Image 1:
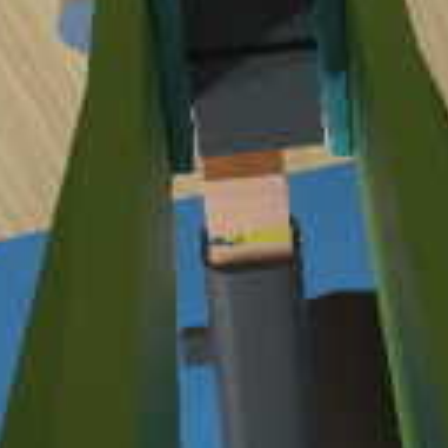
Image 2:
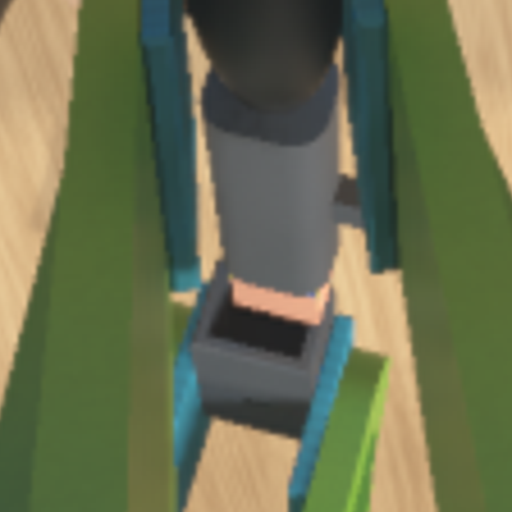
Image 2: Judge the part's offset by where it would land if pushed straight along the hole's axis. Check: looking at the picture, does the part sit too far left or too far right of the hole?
Too far right
